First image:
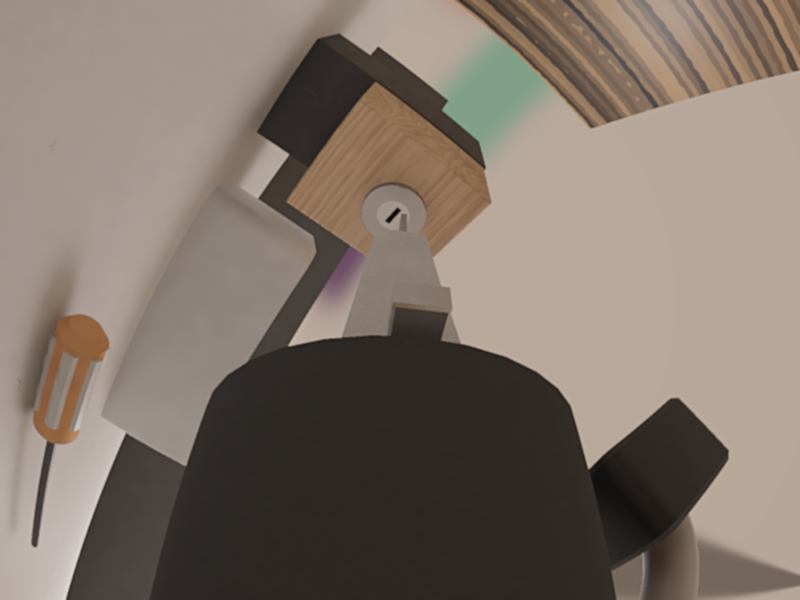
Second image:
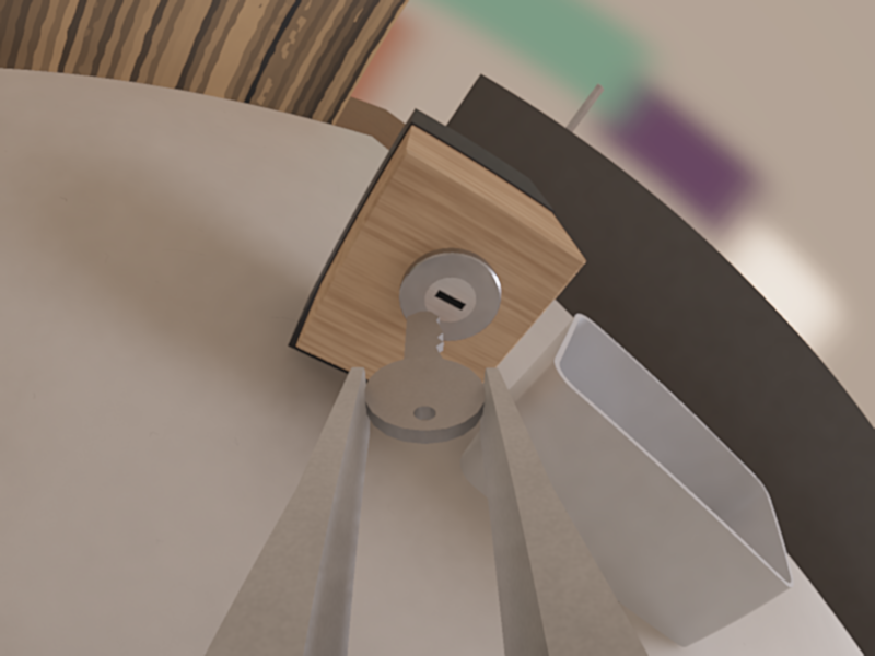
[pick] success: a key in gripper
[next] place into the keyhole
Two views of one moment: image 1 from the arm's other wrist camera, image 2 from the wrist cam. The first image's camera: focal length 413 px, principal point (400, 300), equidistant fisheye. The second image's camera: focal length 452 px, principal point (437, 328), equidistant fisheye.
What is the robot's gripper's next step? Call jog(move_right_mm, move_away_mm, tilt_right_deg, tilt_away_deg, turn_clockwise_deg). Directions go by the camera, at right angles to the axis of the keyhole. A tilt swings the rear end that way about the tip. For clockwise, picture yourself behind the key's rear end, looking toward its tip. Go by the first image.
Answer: jog(-4.4, 7.5, -4, 0, 31)
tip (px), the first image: (402, 219)
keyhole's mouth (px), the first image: (393, 215)
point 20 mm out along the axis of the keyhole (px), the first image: (388, 238)
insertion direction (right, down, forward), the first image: [0.09, -0.63, 0.77]
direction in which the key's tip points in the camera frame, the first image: [0.01, -0.65, 0.76]
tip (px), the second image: (425, 314)
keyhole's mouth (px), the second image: (450, 300)
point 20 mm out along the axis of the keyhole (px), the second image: (453, 339)
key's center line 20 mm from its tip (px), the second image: (424, 357)
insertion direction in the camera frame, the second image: [-0.02, -0.55, 0.83]
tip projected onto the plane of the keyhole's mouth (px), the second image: (425, 285)
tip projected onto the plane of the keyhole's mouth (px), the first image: (405, 202)
